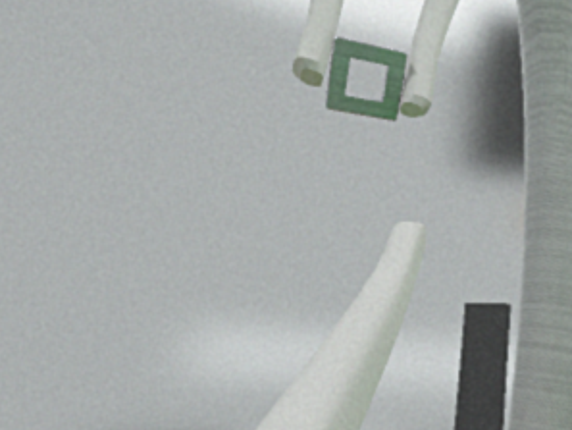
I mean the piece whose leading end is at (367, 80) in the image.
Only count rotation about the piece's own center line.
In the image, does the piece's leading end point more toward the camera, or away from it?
Toward
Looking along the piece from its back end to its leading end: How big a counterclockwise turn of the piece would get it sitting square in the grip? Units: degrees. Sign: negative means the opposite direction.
+7
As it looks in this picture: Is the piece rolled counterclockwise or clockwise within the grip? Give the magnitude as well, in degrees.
7° counterclockwise
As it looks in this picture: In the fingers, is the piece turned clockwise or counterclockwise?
Counterclockwise
